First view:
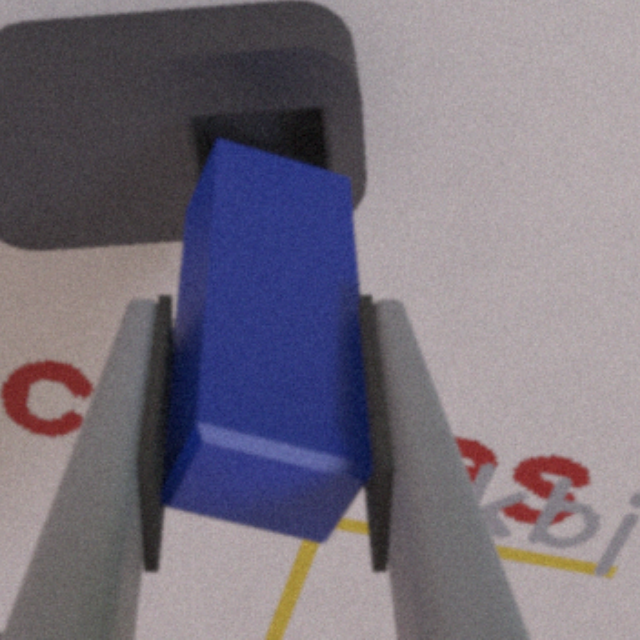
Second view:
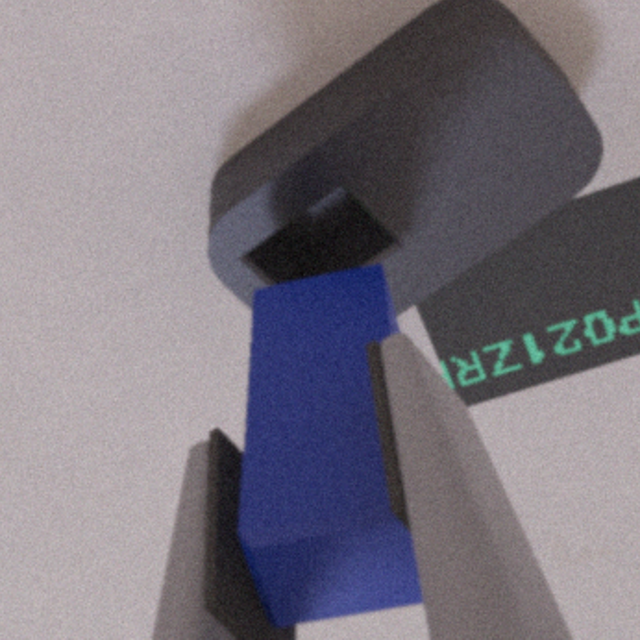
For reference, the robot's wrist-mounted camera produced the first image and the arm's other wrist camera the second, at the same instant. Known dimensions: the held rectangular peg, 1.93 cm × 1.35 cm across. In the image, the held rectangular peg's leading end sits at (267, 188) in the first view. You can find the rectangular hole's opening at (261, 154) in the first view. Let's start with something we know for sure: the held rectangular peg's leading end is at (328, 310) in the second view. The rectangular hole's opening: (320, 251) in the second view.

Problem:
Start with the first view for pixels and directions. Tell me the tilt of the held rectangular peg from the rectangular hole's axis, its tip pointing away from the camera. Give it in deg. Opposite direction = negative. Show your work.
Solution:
If it were straight, the held rectangular peg would be seen about 36° from end-on
It's seen about 41° from end-on
Its rear end leans 41 - 36 = 5° away from the camera, so its tip points toward the camera
Answer: -5
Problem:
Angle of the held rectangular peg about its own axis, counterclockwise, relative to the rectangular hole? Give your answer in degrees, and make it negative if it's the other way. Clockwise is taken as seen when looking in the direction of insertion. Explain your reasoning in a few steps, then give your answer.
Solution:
Across its tip, its midline runs from (209, 171) to (323, 204)
Matched to the rectangular hole, that would run from (207, 192) to (327, 184)
So it's rolled about 26° clockwise
Answer: -26
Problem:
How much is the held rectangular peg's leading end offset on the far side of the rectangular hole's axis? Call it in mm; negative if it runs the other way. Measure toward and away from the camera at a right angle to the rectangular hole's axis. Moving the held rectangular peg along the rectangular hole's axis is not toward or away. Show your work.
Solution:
The first view: tip at (267, 188), rectangular hole at (261, 154)
The second view: tip at (328, 310), rectangular hole at (320, 251)
Let g be the gap along the axis, d the offset away from the first view's camera, and s the offset to the right in the first view
s ≈ 1.0 mm
In the first view it looks 4.7 mm out along the axis: 0.56 g + 0.83 d = 4.7
In the second view it looks 8.5 mm out along the axis: 0.6 g - 0.71 d + 0.38 s = 8.5
Solving: g = 11.3 mm, d = -1.9 mm
Answer: -1.9
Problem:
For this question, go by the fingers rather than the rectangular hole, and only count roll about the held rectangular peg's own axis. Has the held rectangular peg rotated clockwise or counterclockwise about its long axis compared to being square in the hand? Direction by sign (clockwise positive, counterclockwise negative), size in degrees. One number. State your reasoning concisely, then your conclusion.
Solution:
Across its tip, its midline runs from (209, 171) to (323, 204)
Square in the fingers, that would run from (206, 188) to (328, 188)
So it's rolled about 20° clockwise
Answer: 20
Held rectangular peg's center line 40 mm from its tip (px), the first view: (265, 435)
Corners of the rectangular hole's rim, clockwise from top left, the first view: (191, 120), (322, 110), (328, 187), (202, 196)
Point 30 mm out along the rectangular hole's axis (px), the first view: (258, 290)
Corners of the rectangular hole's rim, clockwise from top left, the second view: (245, 258), (341, 188), (397, 245), (301, 311)
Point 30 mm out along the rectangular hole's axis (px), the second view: (337, 391)
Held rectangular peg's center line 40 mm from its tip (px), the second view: (338, 523)
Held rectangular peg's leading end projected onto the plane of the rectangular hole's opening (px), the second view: (322, 263)
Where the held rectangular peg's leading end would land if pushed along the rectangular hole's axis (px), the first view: (267, 143)
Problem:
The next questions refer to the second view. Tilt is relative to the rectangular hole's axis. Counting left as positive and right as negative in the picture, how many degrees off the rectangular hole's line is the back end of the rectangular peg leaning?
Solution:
2°
